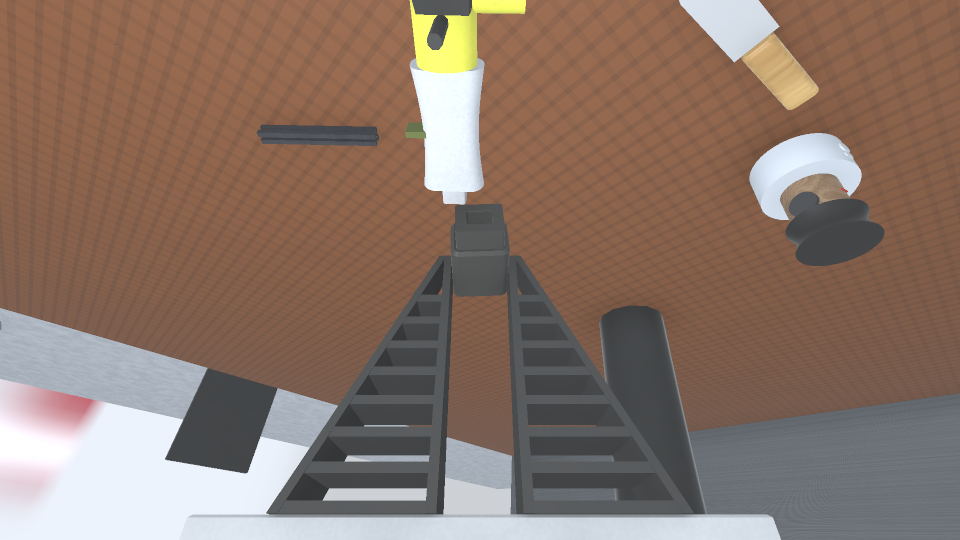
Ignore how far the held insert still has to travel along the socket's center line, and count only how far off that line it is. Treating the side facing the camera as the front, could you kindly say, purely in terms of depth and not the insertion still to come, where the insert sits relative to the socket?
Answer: Behind it
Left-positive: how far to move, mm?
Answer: -6.0 mm
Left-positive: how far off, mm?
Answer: 6.0 mm
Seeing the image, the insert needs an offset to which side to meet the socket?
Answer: The right
